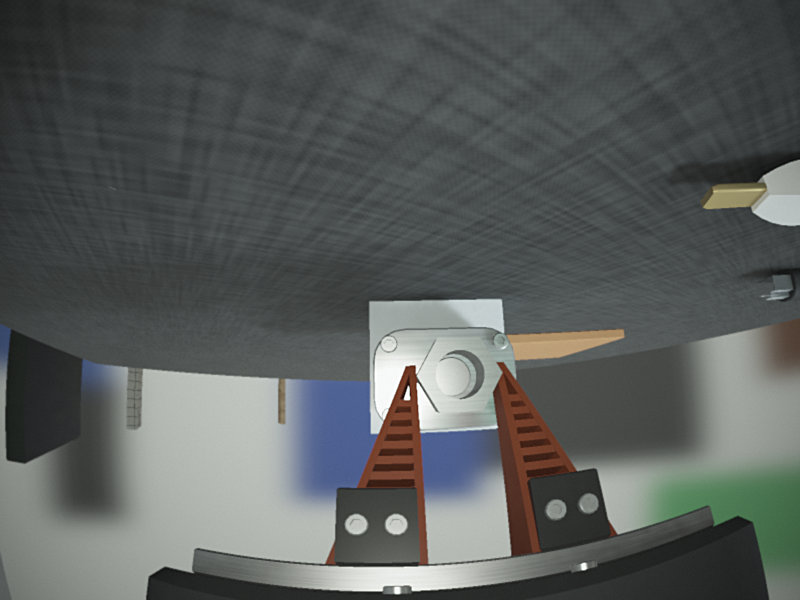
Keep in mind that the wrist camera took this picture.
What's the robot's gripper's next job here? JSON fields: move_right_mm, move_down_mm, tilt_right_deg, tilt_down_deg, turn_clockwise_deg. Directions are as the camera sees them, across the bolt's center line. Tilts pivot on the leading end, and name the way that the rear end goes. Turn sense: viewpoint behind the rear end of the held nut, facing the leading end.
{"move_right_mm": -0.4, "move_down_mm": -0.1, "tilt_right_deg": -1, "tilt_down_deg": 0, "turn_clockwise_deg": 0}
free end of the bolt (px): [451, 376]
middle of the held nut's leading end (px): [454, 376]
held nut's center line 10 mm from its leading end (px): [460, 374]
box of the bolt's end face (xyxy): [431, 357, 470, 396]
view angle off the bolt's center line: 9 degrees
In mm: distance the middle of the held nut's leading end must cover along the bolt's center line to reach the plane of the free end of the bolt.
Can't tell exactly from nearly end-on: about 0 to 12 mm. A look from the side would help.
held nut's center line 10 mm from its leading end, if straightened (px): [459, 374]
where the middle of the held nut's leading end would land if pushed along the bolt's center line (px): [452, 377]
